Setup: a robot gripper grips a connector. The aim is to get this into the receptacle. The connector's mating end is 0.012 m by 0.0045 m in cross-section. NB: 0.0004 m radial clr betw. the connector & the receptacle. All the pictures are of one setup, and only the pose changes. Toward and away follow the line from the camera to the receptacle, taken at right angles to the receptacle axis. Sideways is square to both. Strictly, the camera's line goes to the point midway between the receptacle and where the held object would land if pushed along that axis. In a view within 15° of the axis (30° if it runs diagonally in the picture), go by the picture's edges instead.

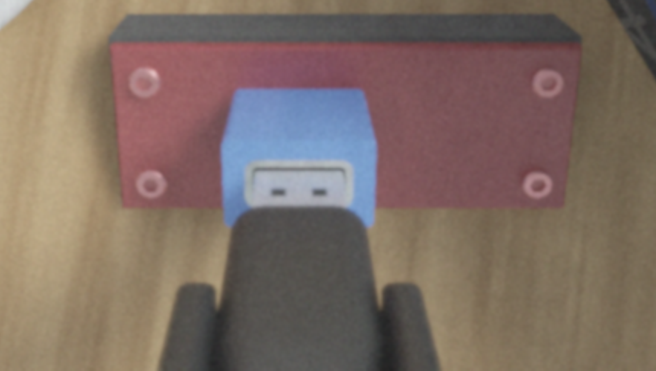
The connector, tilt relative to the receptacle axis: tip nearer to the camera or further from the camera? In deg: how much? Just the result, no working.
0°
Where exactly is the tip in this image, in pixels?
[299, 185]

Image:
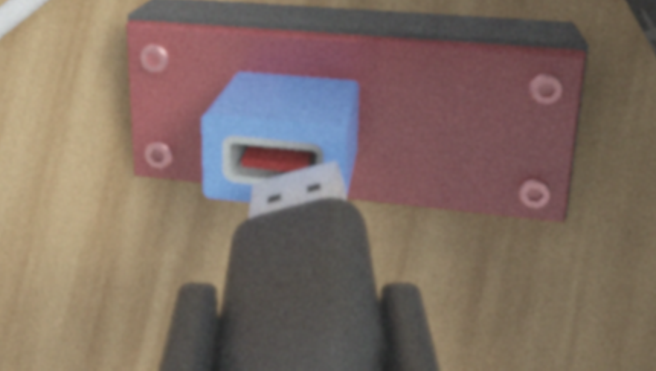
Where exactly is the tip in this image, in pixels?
[299, 185]

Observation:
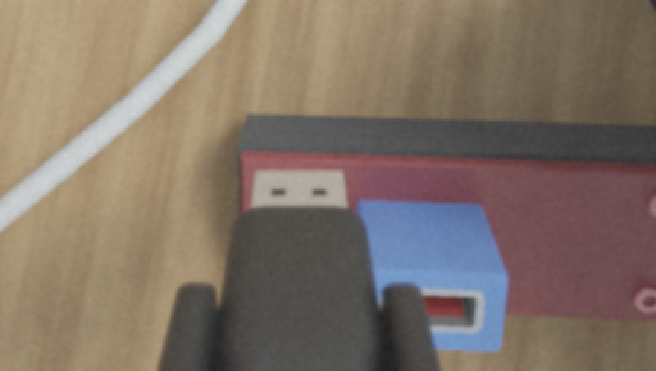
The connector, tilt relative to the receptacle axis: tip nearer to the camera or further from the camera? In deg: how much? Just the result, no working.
0°
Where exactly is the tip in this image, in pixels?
[299, 185]

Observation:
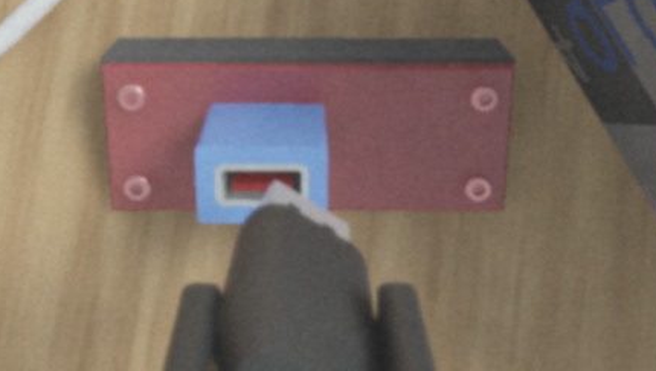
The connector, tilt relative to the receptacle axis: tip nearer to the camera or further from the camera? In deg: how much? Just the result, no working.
Further, 8°
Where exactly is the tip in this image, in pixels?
[303, 214]

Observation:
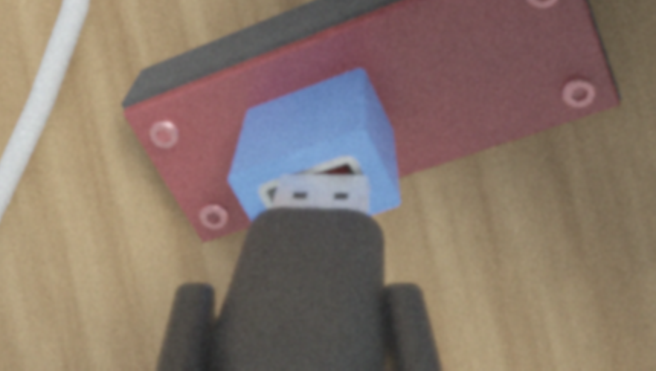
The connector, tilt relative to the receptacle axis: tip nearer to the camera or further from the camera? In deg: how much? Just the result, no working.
Further, 7°
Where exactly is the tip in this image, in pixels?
[324, 189]

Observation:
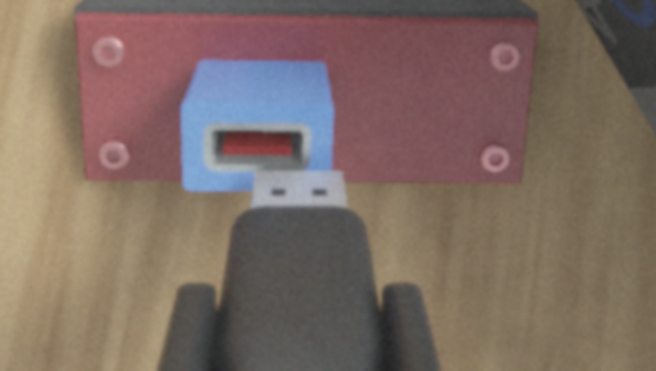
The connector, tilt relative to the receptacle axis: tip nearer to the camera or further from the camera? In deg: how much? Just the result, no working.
Nearer, 2°
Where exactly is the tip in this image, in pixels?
[299, 185]

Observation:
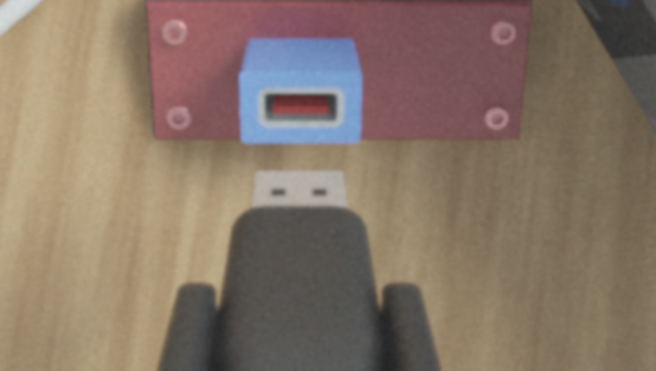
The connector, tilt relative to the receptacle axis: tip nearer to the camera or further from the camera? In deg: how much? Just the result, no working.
0°
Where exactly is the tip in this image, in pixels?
[299, 185]

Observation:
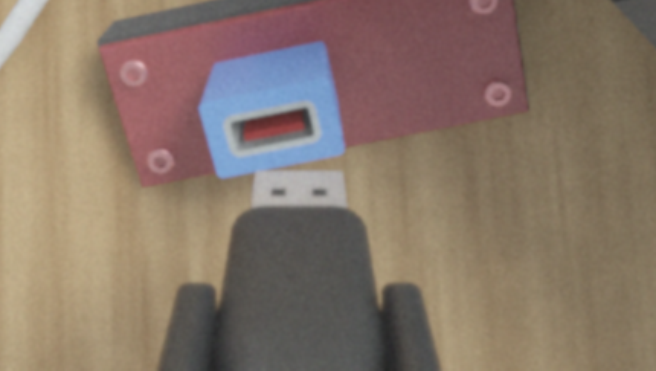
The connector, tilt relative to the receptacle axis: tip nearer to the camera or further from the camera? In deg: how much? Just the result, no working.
0°
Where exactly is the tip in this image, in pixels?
[299, 185]
